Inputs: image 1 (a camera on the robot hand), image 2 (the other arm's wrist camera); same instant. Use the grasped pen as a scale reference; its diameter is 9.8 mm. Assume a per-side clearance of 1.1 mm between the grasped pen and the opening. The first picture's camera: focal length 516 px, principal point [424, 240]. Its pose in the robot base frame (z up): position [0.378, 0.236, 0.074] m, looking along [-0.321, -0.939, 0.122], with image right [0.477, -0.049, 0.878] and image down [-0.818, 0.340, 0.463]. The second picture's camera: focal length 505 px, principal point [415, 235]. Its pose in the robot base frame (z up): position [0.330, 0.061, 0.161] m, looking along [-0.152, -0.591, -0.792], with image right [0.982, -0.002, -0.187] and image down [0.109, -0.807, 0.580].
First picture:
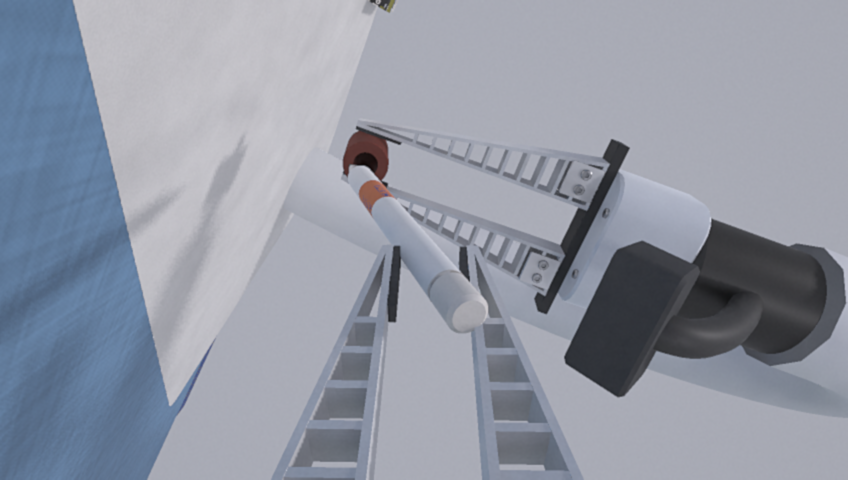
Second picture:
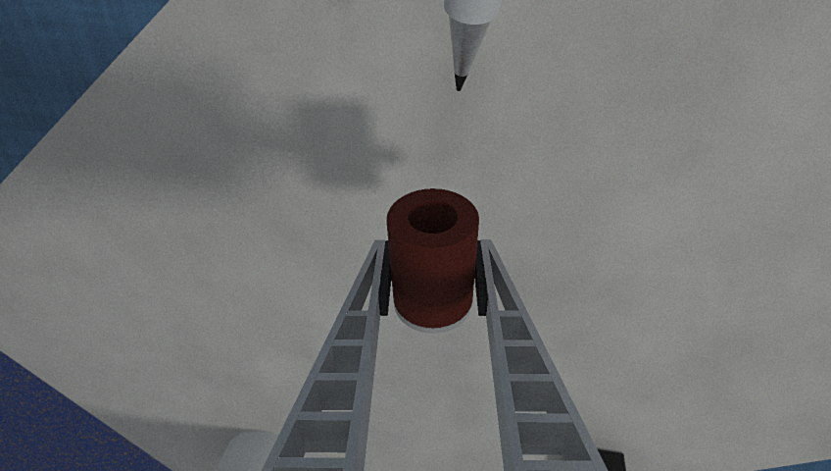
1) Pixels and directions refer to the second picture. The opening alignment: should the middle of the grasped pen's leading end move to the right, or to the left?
Left
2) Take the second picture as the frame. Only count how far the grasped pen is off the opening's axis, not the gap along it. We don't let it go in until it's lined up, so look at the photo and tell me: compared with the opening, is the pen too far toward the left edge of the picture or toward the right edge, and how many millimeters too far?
Toward the right edge, 5.3 mm
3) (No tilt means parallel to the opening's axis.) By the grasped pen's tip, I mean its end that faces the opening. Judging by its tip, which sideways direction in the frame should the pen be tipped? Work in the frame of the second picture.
Right
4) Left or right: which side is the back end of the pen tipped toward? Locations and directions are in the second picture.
Right
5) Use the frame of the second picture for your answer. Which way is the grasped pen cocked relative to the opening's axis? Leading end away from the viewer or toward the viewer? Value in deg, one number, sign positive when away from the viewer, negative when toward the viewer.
15
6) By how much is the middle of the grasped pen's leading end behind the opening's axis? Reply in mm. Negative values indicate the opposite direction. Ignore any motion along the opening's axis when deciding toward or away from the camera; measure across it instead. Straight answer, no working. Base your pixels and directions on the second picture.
7.3
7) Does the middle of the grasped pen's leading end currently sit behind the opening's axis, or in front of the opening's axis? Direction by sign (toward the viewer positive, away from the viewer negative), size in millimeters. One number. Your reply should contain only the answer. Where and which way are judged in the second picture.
-7.3
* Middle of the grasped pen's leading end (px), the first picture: [350, 165]
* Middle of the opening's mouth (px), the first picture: [365, 164]
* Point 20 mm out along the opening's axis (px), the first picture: [363, 176]
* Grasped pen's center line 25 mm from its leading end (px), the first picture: [363, 182]
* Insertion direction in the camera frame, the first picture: [-0.07, -0.40, 0.92]
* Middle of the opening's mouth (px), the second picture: [432, 216]
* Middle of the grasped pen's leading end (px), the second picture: [458, 89]
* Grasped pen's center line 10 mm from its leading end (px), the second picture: [464, 49]
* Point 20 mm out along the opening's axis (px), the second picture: [432, 144]
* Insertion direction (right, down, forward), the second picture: [0.03, 0.72, 0.69]
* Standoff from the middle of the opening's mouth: 28.8 mm
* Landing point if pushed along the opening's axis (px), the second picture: [454, 197]
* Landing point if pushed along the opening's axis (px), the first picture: [354, 149]
